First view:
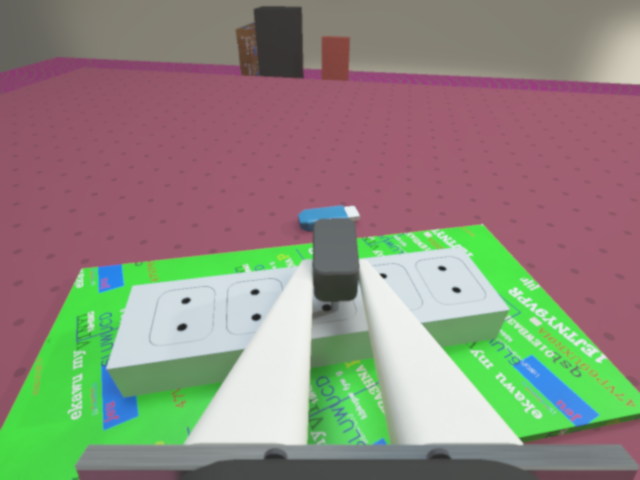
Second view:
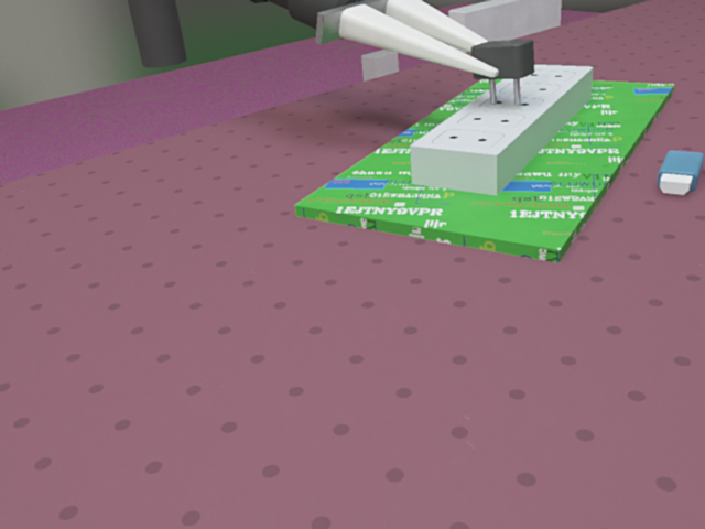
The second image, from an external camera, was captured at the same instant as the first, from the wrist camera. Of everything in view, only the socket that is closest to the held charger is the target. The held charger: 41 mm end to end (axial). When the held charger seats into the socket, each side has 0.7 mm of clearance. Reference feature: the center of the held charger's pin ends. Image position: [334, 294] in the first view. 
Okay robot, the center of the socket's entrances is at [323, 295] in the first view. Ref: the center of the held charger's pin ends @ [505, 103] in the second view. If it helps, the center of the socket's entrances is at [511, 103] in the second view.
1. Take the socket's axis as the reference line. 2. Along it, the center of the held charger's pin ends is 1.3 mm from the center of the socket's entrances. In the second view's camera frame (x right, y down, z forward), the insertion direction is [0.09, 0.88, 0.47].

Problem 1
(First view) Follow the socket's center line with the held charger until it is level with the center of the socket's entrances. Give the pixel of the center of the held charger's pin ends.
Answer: [334, 296]
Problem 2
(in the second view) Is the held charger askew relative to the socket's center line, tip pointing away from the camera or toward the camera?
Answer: toward
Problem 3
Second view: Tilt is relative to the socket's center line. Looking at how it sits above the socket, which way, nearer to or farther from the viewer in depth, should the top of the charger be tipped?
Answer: Toward the viewer
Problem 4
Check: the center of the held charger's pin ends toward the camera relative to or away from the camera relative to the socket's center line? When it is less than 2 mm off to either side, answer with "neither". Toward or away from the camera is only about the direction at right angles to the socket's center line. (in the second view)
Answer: toward
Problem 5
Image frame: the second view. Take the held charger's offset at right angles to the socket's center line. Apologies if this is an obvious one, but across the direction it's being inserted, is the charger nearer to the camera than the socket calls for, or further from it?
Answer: nearer
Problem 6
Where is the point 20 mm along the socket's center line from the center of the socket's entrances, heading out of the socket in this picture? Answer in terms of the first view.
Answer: [323, 269]
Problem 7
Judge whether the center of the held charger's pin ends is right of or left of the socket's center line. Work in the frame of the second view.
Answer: left
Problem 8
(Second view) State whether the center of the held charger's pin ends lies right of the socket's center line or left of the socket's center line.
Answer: left
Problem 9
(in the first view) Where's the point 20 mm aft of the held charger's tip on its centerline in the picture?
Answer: [334, 271]
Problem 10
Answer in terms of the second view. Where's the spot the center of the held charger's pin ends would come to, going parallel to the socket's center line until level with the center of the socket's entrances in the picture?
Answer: [505, 105]
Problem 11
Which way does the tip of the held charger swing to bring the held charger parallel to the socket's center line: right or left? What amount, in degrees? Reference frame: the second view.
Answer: 5° left
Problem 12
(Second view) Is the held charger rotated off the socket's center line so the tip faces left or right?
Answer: right
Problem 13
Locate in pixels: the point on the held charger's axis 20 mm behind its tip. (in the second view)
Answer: [503, 74]
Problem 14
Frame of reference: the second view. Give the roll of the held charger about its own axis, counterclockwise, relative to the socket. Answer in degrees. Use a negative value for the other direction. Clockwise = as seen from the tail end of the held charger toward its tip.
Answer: -10
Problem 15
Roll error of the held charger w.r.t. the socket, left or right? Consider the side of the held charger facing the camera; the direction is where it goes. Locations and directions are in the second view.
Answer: left
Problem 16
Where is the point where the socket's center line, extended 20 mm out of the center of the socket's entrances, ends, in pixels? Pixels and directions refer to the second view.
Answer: [512, 74]
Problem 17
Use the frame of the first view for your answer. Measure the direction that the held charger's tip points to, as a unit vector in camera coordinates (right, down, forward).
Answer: [0.02, 0.73, 0.69]
